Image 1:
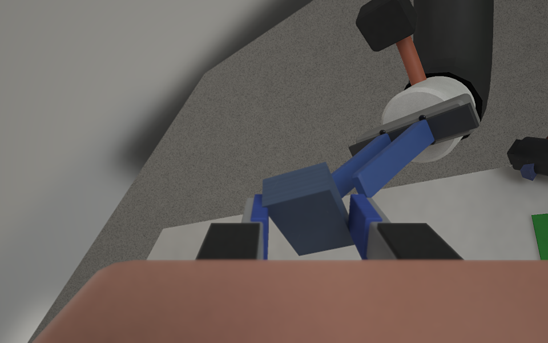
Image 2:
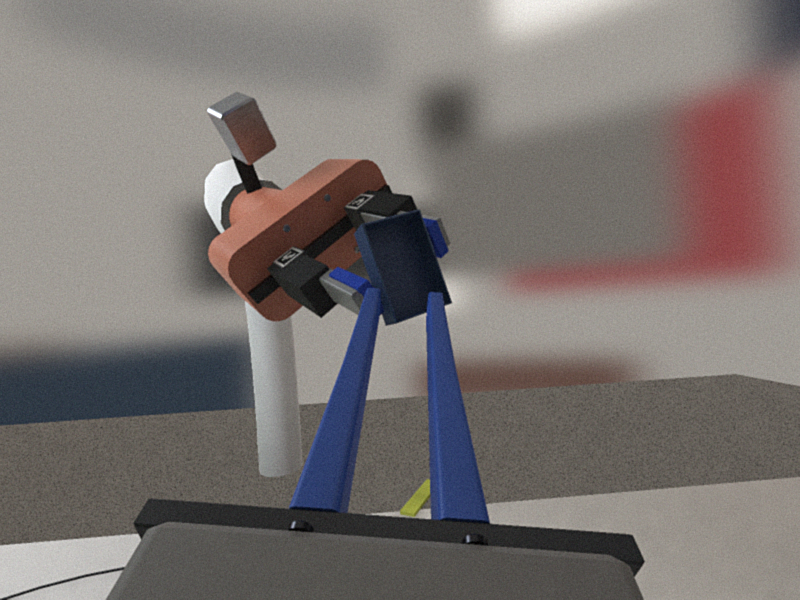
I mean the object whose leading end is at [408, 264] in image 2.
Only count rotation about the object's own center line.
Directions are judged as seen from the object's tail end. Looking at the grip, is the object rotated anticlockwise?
Yes

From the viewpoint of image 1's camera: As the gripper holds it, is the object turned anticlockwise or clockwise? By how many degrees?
Anticlockwise, 23°

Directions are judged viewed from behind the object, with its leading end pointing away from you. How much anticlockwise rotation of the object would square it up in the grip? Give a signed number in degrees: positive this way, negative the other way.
-23

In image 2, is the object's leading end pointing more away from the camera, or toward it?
Toward
